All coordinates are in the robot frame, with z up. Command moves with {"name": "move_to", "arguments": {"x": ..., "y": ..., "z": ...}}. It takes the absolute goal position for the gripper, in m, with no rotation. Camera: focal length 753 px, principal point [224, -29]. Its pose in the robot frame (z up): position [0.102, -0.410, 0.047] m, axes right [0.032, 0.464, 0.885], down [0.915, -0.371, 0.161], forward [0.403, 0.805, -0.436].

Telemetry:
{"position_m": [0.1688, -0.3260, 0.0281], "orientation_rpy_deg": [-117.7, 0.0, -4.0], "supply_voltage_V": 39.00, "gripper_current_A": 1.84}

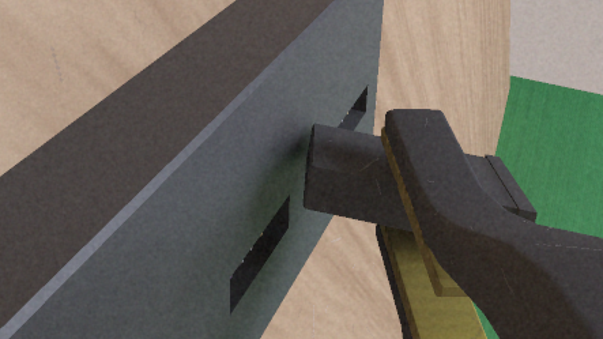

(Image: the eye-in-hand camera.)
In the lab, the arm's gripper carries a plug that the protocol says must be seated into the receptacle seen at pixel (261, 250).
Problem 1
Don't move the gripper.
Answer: {"name": "move_to", "arguments": {"x": 0.1688, "y": -0.3260, "z": 0.0281}}

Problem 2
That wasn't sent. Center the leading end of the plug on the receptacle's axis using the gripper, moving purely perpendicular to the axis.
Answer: {"name": "move_to", "arguments": {"x": 0.1784, "y": -0.3342, "z": 0.0281}}

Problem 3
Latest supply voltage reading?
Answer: 39.00 V
